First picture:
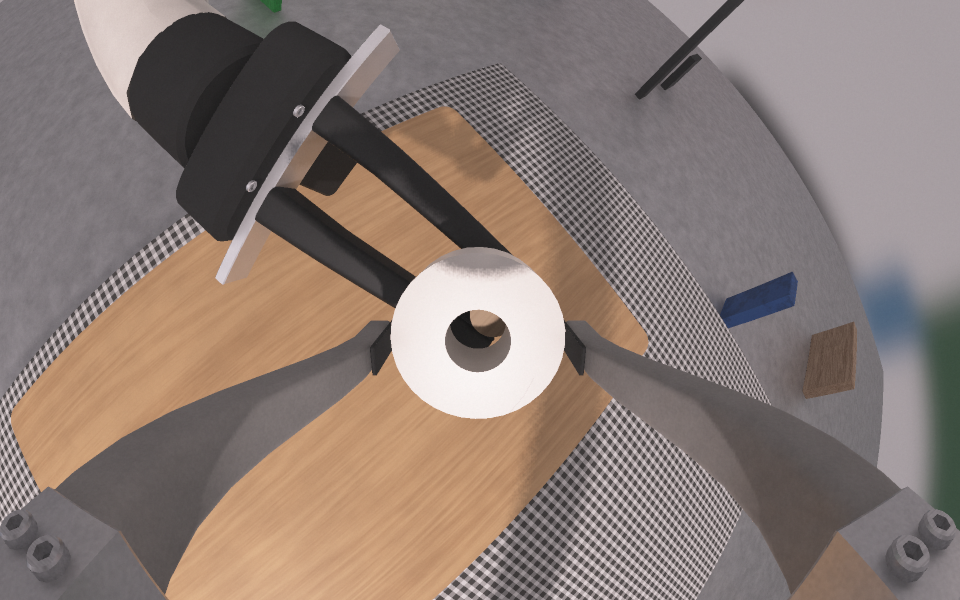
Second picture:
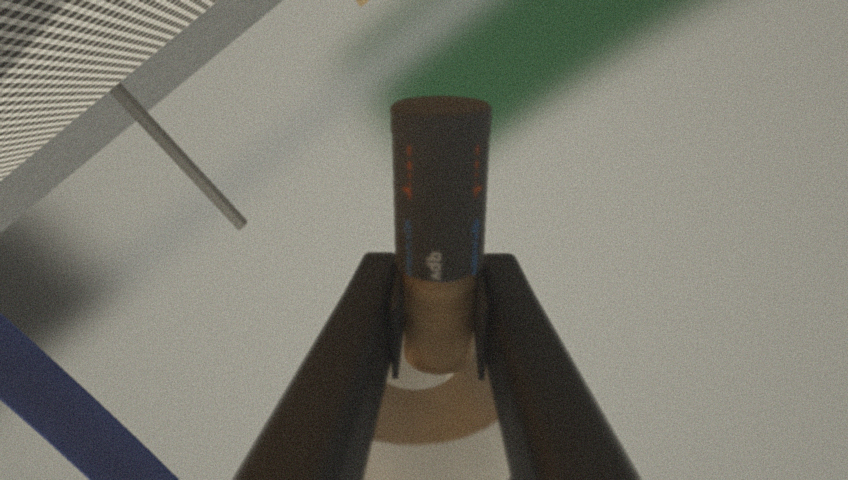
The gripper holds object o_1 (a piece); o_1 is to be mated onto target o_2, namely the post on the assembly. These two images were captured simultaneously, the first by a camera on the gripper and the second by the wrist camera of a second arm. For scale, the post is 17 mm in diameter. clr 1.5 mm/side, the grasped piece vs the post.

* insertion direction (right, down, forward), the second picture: [0.00, -0.91, -0.41]
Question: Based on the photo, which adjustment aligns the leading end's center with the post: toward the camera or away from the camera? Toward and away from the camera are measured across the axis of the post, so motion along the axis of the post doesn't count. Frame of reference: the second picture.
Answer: away
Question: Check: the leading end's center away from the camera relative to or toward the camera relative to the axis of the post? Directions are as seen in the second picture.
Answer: toward
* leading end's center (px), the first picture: (477, 322)
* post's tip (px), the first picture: (493, 314)
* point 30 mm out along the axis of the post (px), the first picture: (497, 341)
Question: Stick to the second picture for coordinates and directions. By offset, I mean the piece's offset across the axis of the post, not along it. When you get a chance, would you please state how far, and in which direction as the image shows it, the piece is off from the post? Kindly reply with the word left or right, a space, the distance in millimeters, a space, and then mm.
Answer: left 5.6 mm
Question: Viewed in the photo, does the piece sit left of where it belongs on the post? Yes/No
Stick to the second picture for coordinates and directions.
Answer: Yes
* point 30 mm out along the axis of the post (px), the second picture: (437, 444)
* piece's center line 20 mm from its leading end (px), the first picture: (478, 340)
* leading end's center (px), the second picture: (415, 362)
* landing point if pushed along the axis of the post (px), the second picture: (415, 359)
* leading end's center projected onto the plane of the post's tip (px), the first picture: (477, 321)
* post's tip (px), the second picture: (438, 353)
